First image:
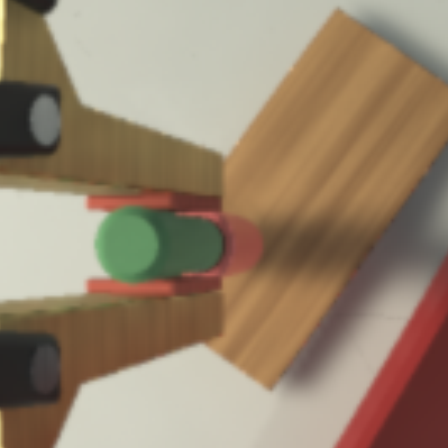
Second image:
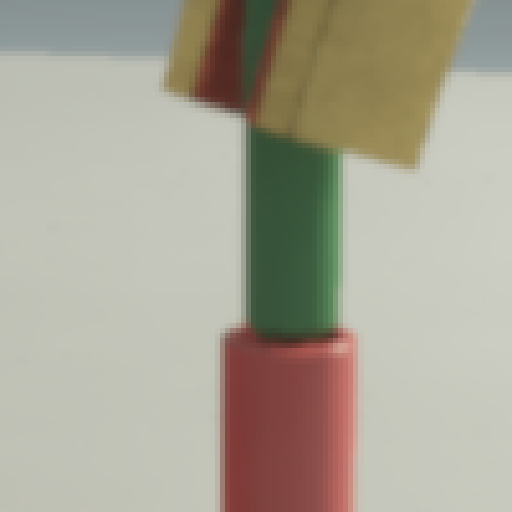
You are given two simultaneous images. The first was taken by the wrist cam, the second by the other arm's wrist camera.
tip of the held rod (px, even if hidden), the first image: [196, 244]
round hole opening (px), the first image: [197, 245]
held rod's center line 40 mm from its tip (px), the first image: [139, 244]
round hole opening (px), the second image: [289, 334]
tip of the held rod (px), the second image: [291, 332]
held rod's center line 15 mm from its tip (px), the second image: [293, 171]
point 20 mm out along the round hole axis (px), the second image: [292, 117]
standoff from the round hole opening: 0 mm
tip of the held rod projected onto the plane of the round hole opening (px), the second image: [291, 334]
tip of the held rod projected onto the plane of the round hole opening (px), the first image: [196, 244]
